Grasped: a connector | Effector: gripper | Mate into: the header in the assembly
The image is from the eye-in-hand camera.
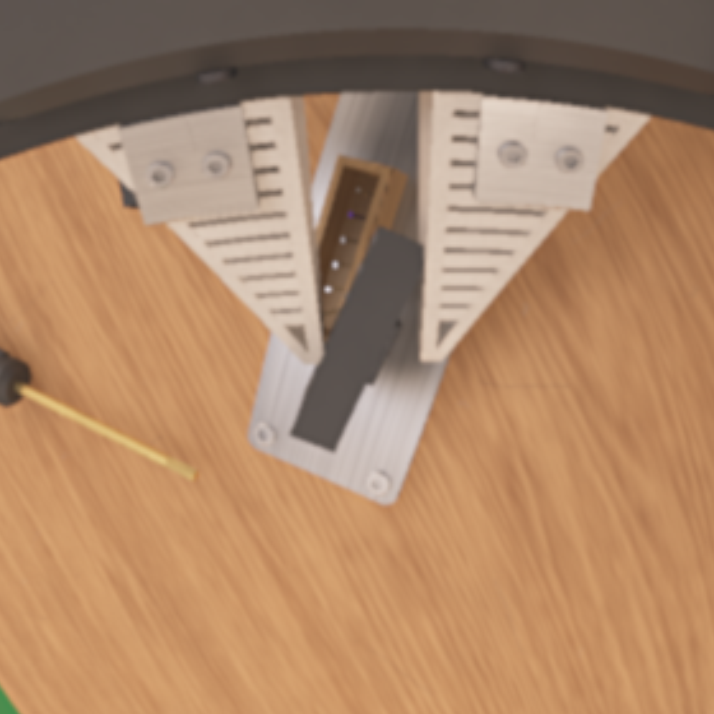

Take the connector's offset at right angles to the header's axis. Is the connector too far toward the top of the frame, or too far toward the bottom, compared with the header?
Too far toward the bottom
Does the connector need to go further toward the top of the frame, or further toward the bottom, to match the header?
Further toward the top
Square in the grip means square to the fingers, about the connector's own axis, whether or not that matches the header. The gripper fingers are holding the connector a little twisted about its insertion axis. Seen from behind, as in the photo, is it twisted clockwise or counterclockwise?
Clockwise
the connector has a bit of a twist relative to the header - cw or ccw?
cw
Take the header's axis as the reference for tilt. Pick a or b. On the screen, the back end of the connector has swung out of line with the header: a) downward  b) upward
a
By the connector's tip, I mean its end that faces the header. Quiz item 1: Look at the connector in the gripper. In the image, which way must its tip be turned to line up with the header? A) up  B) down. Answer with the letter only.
B
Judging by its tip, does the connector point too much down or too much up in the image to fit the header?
up
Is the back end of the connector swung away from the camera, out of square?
No
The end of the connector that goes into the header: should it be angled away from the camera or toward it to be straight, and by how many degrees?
Toward the camera, 19°
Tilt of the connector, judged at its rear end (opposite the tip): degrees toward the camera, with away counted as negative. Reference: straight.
19°
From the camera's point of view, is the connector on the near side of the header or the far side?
The near side.
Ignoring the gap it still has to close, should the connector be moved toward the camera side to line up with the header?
No
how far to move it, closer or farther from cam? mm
farther, 7.0 mm
